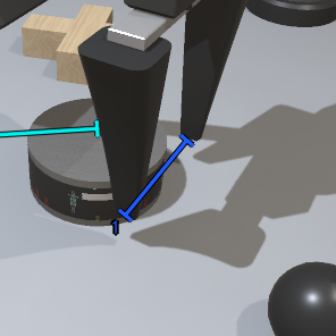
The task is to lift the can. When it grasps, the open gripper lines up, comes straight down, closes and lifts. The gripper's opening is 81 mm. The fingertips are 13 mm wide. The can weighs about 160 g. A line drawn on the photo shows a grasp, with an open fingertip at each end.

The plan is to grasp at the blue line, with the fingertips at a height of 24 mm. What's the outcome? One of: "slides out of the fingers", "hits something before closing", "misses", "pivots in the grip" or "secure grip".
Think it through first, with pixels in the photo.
Open fingertips: [125, 215] and [186, 140]
Way in: clear.
The fingers overlap it by 11 mm from their tips.
They meet a corner or a slope.
That's too steep for friction to hold.
Answer: slides out of the fingers
